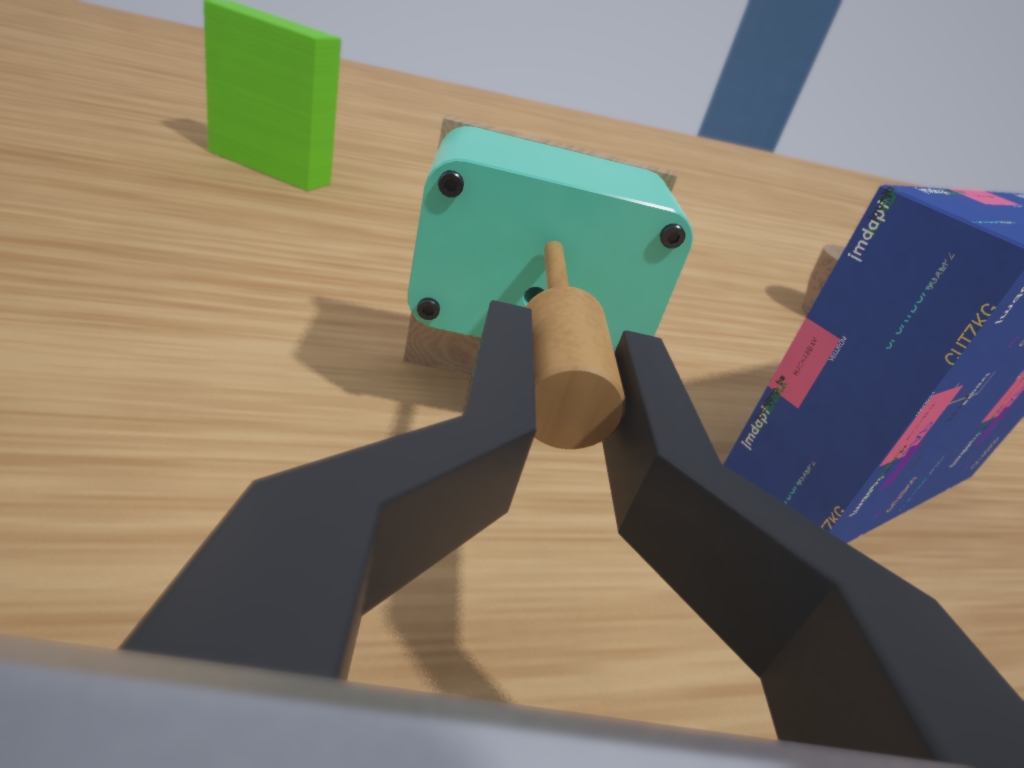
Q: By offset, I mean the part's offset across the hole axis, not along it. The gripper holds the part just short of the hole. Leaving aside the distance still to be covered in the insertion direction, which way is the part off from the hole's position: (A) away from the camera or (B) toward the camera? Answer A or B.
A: B

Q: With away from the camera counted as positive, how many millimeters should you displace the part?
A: 12.2 mm

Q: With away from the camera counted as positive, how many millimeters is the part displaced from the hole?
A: -12.2 mm

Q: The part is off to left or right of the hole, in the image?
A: Right
